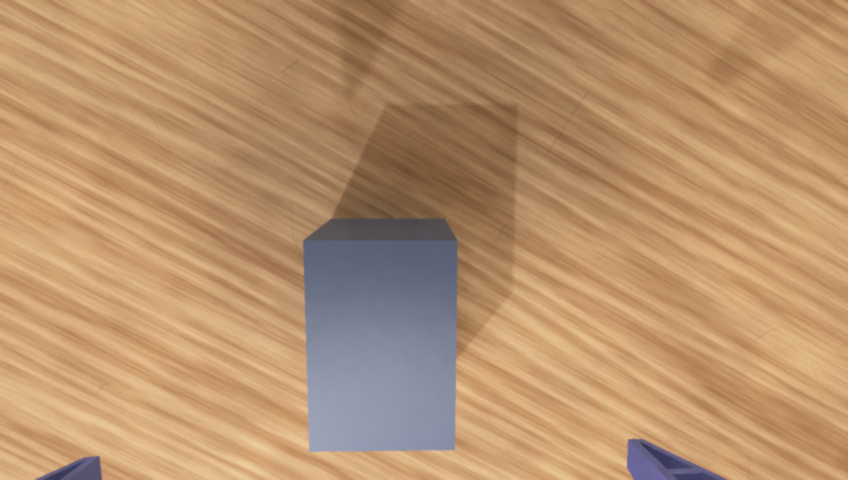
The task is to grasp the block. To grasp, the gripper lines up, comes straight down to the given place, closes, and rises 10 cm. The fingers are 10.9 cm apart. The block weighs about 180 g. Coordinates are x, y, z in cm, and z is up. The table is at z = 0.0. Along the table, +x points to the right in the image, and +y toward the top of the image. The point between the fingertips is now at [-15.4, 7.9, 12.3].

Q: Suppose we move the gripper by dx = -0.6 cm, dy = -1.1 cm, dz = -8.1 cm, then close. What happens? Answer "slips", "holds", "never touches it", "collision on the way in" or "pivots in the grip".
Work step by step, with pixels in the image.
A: Open fingertips: [210, 372] and [520, 363]
Their height above the table: 4.2 cm
Way in: clear.
The fingers overlap it by 2.1 cm from their tips.
Width at the pads: 4.7 cm
Once gripped, the pads press on it head-on.
Weight: about 180 g
Center of mass: [385, 319], 1.4 cm horizontally from the middle of where it's gripped
The pads can hold that.
Answer: holds
